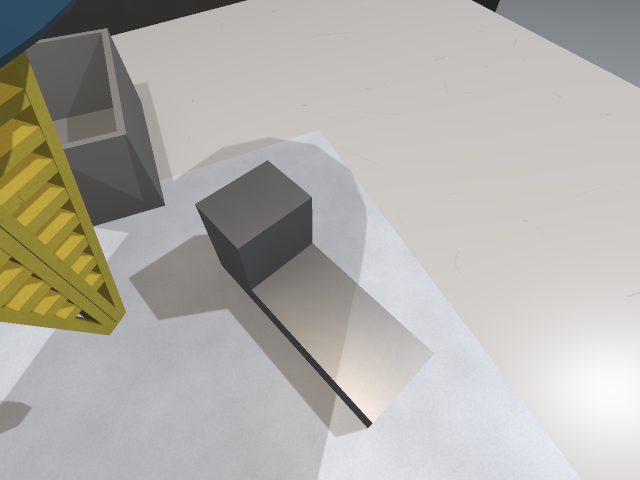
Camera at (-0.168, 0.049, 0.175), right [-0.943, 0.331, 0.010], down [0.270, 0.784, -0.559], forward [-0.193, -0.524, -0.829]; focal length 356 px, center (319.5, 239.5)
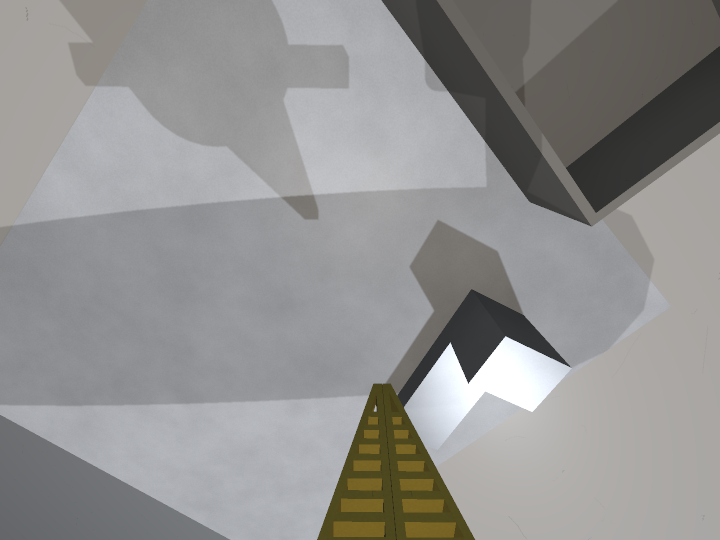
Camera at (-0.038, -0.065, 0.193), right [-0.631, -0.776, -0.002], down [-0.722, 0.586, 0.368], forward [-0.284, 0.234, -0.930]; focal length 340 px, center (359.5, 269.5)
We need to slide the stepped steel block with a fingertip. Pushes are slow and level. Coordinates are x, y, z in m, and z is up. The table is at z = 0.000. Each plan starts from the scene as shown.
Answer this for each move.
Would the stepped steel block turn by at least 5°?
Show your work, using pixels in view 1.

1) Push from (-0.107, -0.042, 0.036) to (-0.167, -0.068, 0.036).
Center of mass: (294, 274)
Path: (111, 292) to (237, 211)
Looking along the push, its line passes 0.039 m left of the center of mass.
Pushing on the left turns it clockwise.
Answer: Yes

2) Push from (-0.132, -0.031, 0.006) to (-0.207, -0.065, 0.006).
Center of mass: (294, 274)
Path: (192, 322) to (316, 230)
Looking along the push, its line passes 0.019 m left of the center of mass.
Pushing on the left turns it clockwise.
Answer: Yes
